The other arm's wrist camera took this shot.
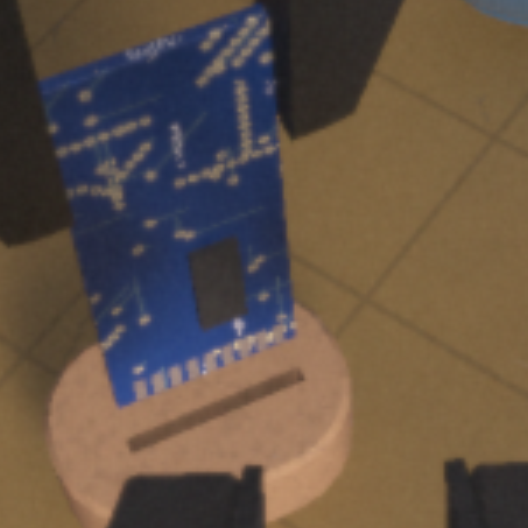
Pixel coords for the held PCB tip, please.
x=205, y=367
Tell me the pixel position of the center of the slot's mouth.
x=216, y=409
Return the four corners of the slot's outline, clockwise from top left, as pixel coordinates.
x=124, y=439, x=298, y=366, x=305, y=380, x=131, y=454
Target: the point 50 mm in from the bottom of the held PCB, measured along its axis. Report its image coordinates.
x=154, y=69
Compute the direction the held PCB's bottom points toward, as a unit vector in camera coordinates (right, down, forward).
[-0.01, 0.55, 0.83]
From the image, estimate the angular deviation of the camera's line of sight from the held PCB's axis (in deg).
31°
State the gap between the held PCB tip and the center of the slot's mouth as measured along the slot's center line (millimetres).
8.5 mm
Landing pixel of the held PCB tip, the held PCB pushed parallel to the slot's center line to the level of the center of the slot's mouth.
x=212, y=402
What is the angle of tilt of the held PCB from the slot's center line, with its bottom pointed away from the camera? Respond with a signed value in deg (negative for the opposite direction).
-3
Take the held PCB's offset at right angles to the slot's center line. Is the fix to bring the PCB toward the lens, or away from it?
Toward the lens, 0.9 mm.
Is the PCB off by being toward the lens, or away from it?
Away from the lens, 0.9 mm.
